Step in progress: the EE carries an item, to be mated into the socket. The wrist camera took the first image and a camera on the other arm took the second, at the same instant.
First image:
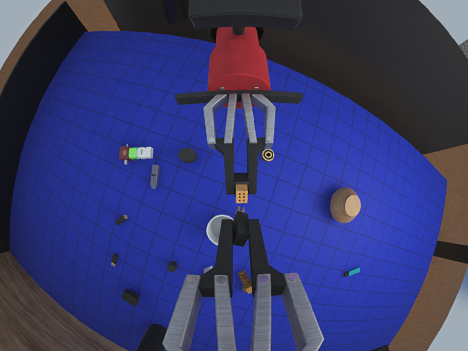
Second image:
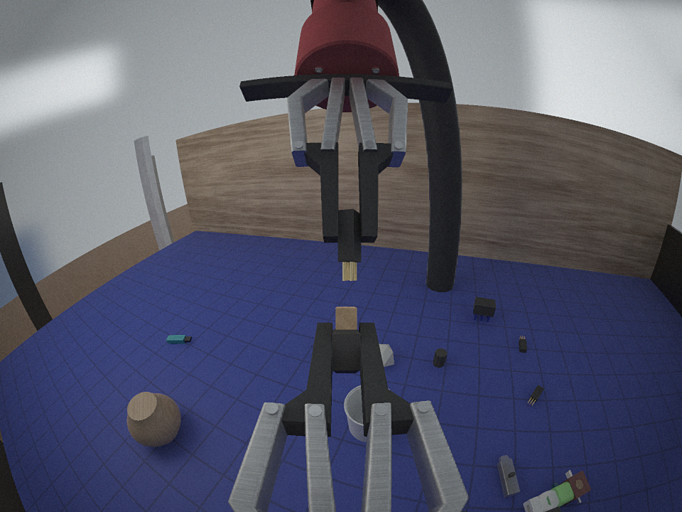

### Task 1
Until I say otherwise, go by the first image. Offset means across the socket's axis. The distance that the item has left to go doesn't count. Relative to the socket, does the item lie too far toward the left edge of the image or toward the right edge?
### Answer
It lies too far toward the left edge.

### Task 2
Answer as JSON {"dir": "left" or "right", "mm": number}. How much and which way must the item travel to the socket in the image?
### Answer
{"dir": "right", "mm": 2}

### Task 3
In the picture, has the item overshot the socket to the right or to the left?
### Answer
It has overshot to the left.

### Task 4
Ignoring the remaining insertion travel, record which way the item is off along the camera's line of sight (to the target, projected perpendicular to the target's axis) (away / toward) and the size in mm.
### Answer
Away, 4 mm

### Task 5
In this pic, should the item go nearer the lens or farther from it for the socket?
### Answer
Nearer

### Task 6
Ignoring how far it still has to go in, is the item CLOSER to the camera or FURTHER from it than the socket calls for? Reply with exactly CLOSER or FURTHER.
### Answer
FURTHER

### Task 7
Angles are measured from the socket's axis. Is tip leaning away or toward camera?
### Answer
away

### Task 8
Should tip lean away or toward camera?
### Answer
toward

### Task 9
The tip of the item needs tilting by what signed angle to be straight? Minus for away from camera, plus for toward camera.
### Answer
+6°
